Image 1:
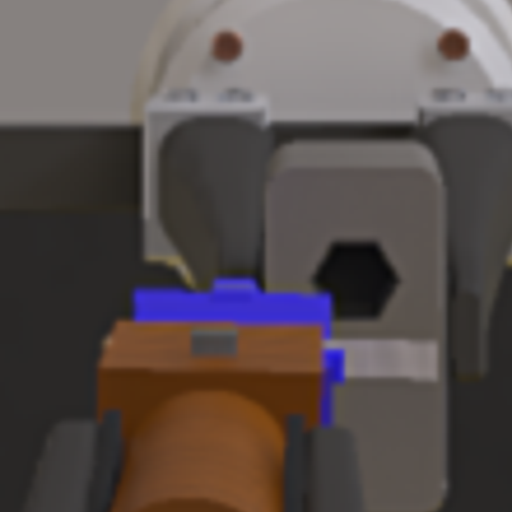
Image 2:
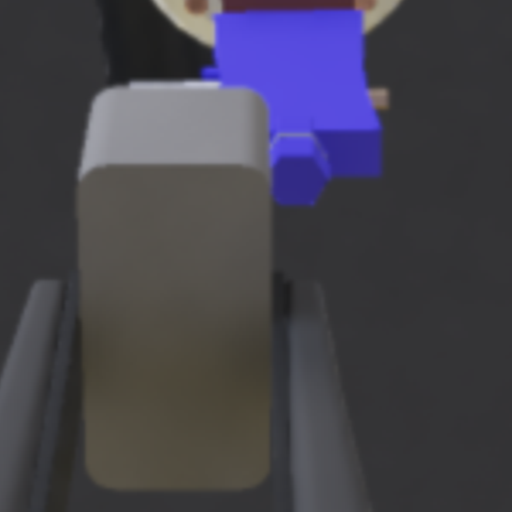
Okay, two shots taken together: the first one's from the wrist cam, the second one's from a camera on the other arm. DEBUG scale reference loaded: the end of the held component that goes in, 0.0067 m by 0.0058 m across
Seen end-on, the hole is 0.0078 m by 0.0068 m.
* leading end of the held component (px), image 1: (234, 311)
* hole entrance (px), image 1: (355, 280)
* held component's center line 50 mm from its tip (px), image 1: (211, 441)
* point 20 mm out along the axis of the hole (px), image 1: (358, 321)
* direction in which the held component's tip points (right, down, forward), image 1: [-0.01, 0.00, 1.00]
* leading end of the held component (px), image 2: (296, 180)
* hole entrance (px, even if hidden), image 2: (181, 189)
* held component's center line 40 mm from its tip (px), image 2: (288, 21)
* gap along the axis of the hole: 5.3 mm
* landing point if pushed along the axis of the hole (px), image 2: (297, 206)
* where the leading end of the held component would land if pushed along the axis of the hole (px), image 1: (236, 300)
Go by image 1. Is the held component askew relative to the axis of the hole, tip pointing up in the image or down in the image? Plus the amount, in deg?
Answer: 0°
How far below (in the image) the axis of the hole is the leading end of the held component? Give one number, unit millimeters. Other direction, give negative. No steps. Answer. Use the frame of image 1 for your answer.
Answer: 1.8
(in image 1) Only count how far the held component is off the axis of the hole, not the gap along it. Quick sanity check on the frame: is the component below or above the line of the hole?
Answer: Below
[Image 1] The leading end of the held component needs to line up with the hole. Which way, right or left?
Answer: right
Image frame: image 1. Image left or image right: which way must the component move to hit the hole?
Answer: Image right
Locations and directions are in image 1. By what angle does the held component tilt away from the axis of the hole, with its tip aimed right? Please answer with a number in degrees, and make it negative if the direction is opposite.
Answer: 0
